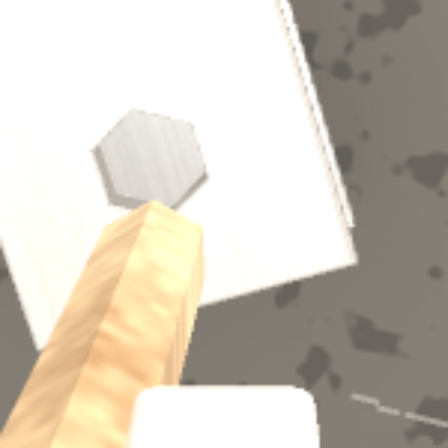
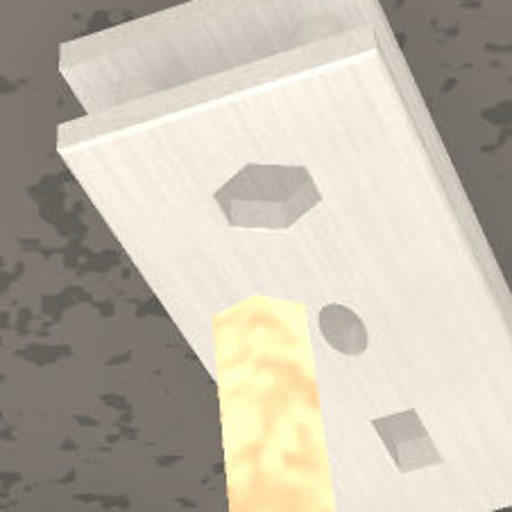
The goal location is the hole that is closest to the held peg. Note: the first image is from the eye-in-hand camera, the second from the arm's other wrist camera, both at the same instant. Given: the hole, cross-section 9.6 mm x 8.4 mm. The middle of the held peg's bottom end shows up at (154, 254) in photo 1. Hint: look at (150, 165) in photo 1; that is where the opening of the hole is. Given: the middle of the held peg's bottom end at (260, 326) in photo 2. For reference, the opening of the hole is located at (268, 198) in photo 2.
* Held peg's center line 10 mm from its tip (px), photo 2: (275, 453)
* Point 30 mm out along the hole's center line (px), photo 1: (92, 314)
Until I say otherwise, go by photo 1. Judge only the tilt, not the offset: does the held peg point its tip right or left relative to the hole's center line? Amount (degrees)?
1 degree right
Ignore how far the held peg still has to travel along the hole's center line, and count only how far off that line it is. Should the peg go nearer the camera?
Yes
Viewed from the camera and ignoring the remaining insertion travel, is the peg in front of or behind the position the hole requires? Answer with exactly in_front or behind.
behind
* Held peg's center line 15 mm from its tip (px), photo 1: (124, 337)
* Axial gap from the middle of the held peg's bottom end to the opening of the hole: 14 mm
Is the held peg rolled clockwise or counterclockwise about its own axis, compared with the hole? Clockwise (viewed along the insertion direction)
Clockwise
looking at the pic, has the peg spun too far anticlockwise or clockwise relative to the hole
clockwise
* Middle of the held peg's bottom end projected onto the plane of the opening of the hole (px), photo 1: (173, 193)
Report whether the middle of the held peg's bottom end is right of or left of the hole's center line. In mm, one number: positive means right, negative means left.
3
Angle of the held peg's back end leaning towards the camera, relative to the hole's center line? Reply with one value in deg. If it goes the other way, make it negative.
1
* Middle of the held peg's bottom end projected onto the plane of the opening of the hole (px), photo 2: (244, 182)
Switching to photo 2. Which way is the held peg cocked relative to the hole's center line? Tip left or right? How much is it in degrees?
1 degree left
